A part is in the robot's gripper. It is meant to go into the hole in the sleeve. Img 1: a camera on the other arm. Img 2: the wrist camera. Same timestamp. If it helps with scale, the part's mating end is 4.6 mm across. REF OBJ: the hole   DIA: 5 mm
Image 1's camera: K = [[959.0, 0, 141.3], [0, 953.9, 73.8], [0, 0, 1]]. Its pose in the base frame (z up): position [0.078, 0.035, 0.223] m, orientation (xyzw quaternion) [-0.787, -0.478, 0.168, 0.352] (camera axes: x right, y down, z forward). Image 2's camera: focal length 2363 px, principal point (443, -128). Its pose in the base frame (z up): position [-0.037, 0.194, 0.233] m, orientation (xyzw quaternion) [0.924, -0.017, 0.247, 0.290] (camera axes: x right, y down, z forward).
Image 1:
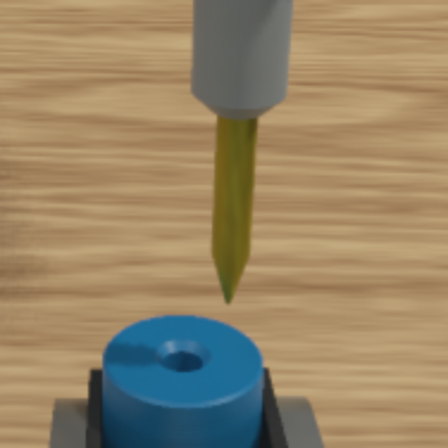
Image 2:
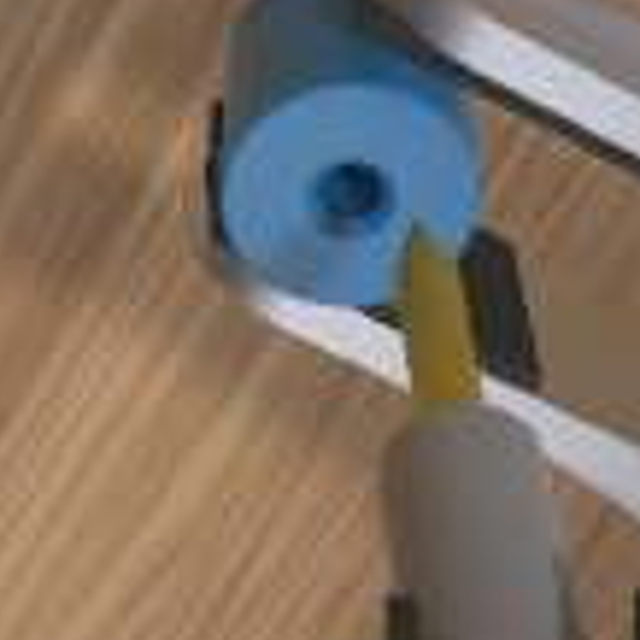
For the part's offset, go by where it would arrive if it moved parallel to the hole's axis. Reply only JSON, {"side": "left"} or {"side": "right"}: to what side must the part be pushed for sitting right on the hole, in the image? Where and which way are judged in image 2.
{"side": "left"}

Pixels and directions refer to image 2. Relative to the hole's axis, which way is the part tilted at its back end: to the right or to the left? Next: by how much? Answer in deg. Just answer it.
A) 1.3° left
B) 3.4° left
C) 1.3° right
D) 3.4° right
D

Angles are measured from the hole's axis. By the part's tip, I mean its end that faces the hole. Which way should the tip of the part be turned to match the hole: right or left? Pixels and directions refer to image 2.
Right

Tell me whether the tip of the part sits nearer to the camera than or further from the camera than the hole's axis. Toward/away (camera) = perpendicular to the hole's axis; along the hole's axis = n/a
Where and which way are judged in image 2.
nearer

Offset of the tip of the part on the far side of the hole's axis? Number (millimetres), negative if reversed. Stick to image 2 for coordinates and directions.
-3

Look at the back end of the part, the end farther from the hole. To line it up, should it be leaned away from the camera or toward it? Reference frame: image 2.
Toward it
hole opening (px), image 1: (182, 355)
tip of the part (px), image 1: (228, 302)
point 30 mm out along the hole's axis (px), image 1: (188, 125)
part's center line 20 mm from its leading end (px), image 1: (235, 149)
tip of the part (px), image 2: (415, 223)
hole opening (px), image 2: (350, 199)
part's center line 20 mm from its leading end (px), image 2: (448, 399)
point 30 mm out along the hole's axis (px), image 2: (359, 446)
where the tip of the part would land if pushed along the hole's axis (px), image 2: (410, 162)
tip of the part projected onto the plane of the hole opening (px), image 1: (225, 365)

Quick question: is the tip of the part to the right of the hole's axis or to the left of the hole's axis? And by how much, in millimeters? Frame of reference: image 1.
5 mm right

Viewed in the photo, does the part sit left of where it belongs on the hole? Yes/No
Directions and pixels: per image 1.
No
